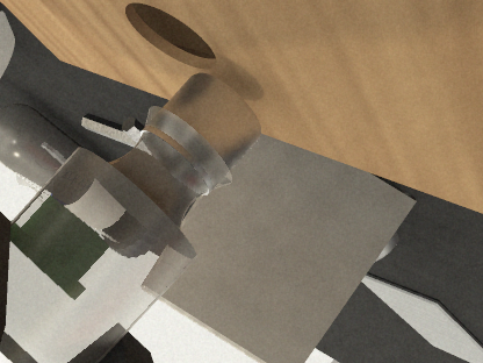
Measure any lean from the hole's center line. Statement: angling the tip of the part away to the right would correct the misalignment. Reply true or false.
false
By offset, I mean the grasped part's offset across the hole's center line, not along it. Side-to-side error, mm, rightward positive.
11.2 mm
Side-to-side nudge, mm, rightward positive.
-11.2 mm
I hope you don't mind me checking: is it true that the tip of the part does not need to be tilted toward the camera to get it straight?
No
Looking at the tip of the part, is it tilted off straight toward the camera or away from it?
Away
